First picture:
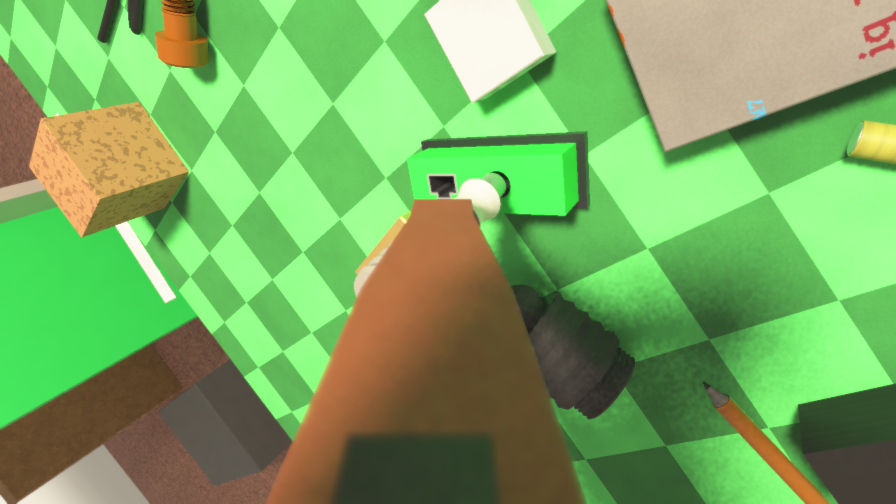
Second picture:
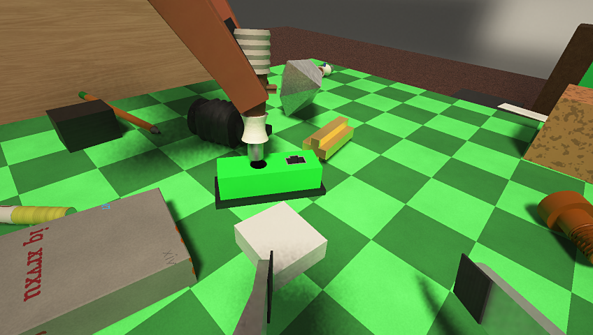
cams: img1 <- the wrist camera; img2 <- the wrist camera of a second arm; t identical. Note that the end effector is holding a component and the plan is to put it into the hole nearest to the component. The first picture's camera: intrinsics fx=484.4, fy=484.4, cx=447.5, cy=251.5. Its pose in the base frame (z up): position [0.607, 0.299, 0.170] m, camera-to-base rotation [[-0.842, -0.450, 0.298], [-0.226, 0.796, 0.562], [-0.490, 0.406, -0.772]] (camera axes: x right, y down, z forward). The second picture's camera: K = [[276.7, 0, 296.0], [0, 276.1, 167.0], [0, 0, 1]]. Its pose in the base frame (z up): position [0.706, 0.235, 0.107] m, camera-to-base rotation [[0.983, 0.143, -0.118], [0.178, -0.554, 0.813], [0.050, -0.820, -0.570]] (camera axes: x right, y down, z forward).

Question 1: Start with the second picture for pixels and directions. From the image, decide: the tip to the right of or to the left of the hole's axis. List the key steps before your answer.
Tip at (255, 157), hole at (258, 164)
Gap along the axis ≈ 6.5 mm
Pushed straight in, it lands at (256, 166)
Its miss has a component of 2.6 px left
Scale that way ≈ 1.53 px/mm
Offset = 2.6 / 1.53 = 1.7 mm
Final answer: left

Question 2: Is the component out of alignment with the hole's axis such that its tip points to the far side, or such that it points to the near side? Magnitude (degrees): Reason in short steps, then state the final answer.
If it were straight, the component would be seen about 57° from end-on
It's seen about 65° from end-on
Its tail end leans 65 - 57 = 8° to the far side, so its tip points to the near side
Final answer: near side, 8°

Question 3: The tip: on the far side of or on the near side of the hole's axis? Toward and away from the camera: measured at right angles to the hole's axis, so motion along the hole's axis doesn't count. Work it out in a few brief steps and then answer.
The second picture: tip at (255, 157), hole at (258, 164)
The first picture: tip at (494, 184), hole at (497, 184)
Let g be the gap along the axis, d the offset away from the second picture's camera, and s the offset to the right in the second picture
s ≈ -1.7 mm
In the second picture it looks 4.1 mm out along the axis: 0.83 g + 0.56 d = 4.1
In the first picture it looks -0.7 mm across the axis (down is positive): 0.77 d - 0.63 s = -0.7
Solving: g = 6.5 mm, d = -2.3 mm
Final answer: near side
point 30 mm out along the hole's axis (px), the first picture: (461, 210)
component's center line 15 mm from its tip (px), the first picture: (476, 202)
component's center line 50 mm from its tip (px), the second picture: (253, 77)
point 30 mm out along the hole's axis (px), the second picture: (257, 123)
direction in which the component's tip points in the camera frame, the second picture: [-0.04, 0.89, 0.45]
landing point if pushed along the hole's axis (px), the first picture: (501, 179)
